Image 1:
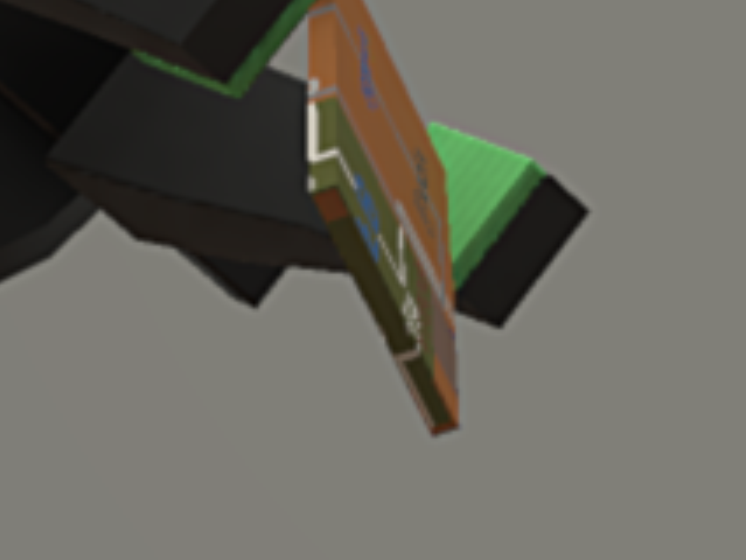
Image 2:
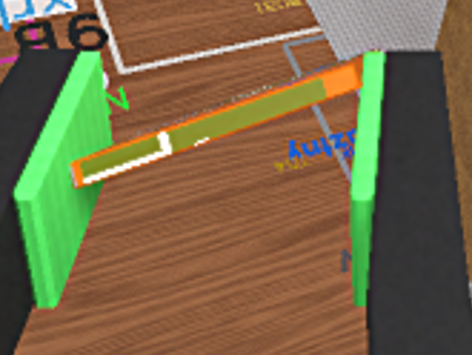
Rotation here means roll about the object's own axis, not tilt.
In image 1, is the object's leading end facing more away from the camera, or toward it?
toward

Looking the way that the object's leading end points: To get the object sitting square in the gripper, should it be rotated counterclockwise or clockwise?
clockwise

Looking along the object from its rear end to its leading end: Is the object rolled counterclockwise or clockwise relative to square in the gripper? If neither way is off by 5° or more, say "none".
counterclockwise

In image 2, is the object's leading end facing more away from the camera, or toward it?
away

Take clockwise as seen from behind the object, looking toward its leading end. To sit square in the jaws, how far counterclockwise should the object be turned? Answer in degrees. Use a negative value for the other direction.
-19
